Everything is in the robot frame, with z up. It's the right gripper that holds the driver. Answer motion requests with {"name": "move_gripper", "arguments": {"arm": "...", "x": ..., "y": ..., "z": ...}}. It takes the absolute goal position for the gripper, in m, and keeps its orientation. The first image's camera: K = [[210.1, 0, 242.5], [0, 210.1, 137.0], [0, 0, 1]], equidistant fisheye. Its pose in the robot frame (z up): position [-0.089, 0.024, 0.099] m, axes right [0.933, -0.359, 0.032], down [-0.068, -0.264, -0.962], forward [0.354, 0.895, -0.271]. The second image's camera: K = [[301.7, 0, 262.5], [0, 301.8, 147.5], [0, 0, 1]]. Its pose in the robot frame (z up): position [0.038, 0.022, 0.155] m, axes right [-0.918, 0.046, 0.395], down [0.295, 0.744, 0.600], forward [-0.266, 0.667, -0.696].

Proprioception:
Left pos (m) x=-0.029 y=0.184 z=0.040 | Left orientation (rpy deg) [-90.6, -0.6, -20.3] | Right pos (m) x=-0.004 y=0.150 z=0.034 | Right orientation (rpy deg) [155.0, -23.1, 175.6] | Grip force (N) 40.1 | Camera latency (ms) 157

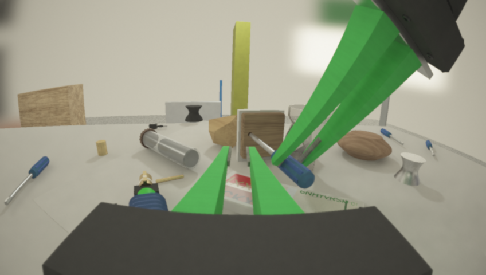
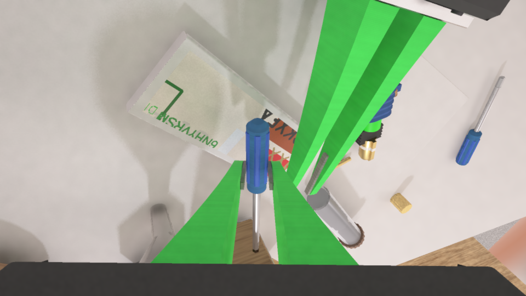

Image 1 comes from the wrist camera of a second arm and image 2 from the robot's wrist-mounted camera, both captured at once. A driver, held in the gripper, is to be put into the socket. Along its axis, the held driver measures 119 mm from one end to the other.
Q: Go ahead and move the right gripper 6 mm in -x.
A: {"name": "move_gripper", "arguments": {"arm": "right", "x": -0.010, "y": 0.150, "z": 0.034}}
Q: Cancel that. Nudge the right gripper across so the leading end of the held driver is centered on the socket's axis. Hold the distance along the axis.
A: {"name": "move_gripper", "arguments": {"arm": "right", "x": -0.004, "y": 0.150, "z": 0.034}}
